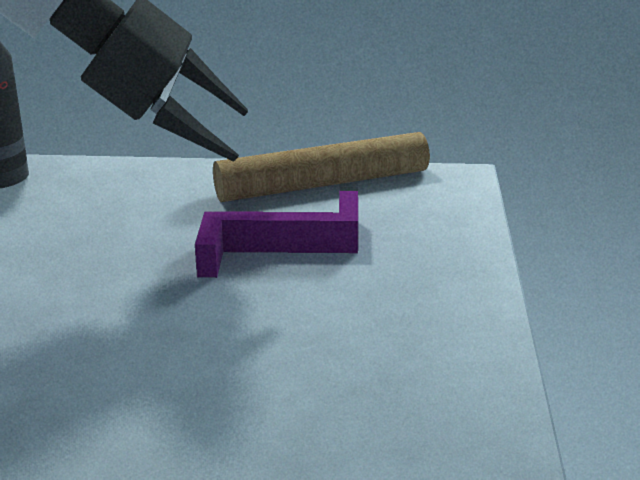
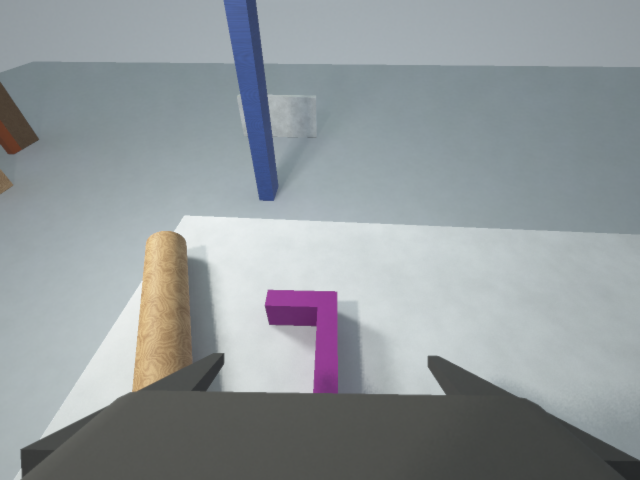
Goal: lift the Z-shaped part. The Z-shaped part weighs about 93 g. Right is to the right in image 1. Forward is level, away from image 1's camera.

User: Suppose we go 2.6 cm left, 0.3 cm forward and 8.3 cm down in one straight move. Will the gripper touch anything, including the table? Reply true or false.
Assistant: true
